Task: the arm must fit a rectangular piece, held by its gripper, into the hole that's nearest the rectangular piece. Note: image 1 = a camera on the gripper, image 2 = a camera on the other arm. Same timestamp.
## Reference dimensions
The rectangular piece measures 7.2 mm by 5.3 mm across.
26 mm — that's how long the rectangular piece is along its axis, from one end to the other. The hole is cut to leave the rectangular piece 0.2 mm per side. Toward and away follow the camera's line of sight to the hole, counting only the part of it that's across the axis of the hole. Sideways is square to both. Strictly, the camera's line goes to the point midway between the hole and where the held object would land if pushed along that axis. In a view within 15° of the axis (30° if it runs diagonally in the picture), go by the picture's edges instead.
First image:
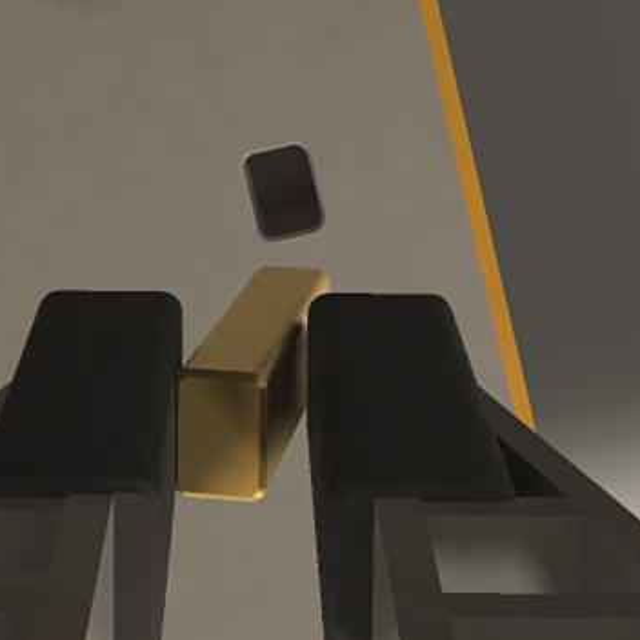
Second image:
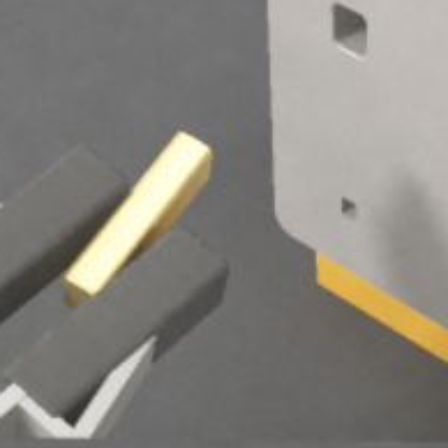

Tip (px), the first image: (291, 318)
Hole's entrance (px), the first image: (282, 192)
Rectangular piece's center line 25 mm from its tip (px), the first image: (221, 432)
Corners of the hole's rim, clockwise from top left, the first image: (240, 157), (304, 142), (324, 226), (260, 241)
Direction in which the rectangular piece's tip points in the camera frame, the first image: [0.19, -0.07, 0.98]
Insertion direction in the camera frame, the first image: [0.01, -0.15, 0.99]
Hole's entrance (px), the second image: (349, 31)
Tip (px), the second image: (195, 153)
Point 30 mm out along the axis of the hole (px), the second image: (200, 148)
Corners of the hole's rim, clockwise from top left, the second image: (333, 1), (365, 18), (365, 60), (333, 44)
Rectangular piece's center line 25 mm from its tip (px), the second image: (82, 295)
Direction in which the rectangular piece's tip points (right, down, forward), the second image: [0.53, -0.68, 0.51]
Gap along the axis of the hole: 31.1 mm
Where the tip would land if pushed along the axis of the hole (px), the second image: (350, 31)
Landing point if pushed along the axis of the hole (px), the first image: (281, 192)
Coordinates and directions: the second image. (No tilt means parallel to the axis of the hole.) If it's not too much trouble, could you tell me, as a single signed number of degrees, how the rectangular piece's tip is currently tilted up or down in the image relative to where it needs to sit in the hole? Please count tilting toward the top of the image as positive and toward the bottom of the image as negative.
+12°
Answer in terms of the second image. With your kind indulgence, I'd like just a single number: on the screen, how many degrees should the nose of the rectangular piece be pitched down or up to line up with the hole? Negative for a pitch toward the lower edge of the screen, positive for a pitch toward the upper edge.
-12°
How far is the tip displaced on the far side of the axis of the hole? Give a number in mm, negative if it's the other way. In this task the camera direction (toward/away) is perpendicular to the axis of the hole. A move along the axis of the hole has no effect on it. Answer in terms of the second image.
-0.1
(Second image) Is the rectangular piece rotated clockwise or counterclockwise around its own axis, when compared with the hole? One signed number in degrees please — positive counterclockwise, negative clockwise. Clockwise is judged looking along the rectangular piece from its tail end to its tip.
-14
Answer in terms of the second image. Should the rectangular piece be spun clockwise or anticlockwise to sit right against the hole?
anticlockwise
